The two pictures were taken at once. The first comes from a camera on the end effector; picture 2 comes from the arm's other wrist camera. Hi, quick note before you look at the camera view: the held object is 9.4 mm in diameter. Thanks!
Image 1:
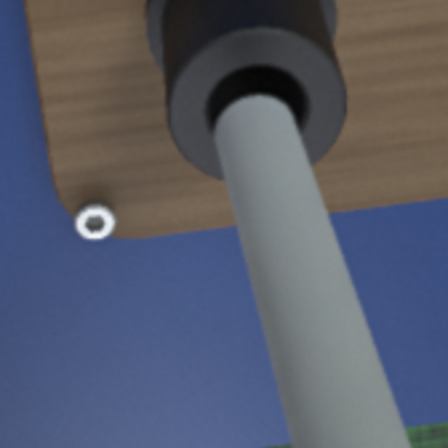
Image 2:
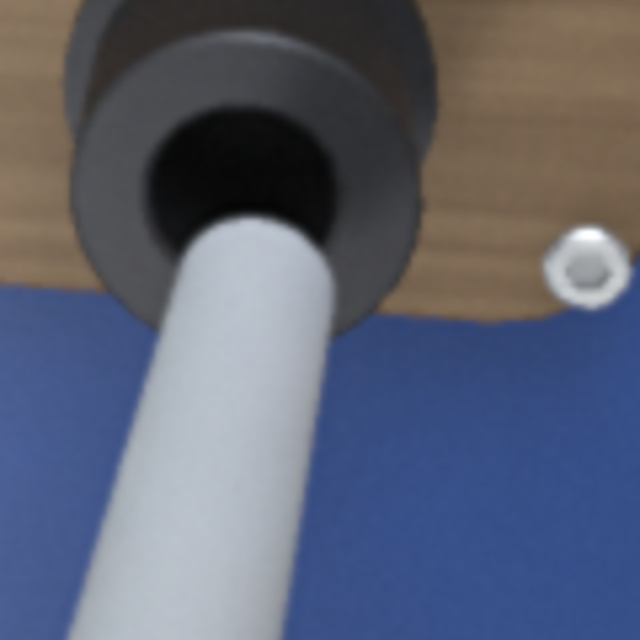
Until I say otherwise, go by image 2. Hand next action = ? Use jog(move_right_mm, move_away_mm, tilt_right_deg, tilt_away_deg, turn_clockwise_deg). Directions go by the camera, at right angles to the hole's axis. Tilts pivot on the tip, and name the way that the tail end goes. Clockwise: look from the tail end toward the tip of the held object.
jog(-1.0, -2.8, 5, 0, 0)
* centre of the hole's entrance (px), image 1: (257, 110)
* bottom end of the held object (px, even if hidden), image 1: (253, 125)
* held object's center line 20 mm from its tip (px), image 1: (288, 243)
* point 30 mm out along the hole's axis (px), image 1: (289, 289)
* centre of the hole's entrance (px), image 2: (243, 199)
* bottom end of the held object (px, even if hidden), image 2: (257, 284)
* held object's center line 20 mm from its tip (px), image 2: (223, 431)
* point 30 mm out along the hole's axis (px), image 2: (234, 414)
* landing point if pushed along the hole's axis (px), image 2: (258, 240)
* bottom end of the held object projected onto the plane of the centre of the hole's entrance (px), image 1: (247, 91)
